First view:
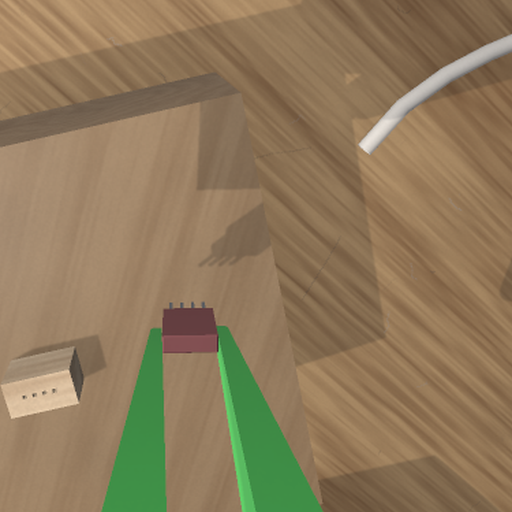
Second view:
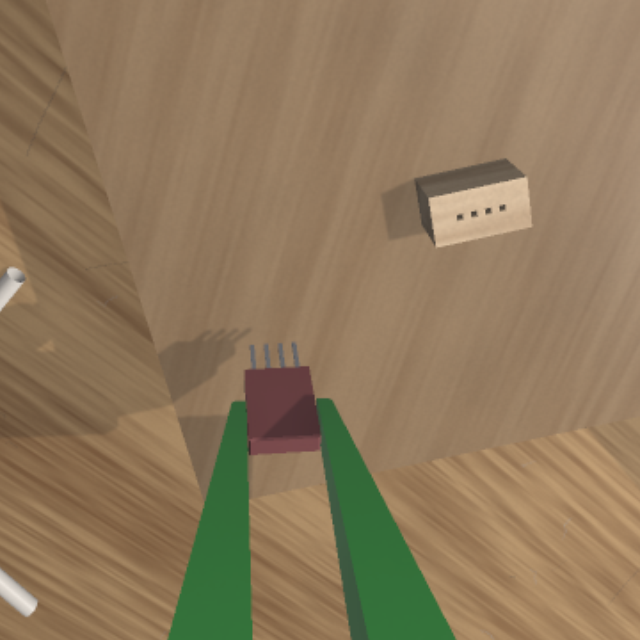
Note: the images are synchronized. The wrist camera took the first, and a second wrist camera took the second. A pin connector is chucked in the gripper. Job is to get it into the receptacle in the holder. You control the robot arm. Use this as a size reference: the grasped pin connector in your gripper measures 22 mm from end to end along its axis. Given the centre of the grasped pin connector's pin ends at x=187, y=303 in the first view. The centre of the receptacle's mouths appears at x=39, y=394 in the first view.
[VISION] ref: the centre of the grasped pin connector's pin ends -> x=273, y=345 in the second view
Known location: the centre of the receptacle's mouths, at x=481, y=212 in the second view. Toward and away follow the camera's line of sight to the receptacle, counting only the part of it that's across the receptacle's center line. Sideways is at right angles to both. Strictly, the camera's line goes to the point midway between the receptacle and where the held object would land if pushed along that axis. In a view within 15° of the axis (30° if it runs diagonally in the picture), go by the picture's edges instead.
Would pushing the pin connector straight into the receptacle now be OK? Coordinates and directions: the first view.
No. Tilt the pin connector's rear end 2.9° right and 8.5° to the far side, pivoting on its tip. Twist it 12.0° counterclockwise, as seen from its rear end. Shift the pin connector 32.5 mm left and 29.9 mm to the far side. Then push it straight in.
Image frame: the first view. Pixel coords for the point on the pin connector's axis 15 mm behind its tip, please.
x=189, y=330
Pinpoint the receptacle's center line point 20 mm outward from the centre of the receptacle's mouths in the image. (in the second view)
x=528, y=267
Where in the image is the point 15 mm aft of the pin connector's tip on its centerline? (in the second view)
x=280, y=411
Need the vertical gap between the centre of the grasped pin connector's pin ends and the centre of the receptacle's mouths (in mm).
1.8
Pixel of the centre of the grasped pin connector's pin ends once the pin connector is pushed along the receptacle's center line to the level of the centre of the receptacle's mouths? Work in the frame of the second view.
x=272, y=339
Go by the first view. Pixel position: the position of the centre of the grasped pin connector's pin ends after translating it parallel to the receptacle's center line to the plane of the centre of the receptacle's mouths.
x=186, y=299
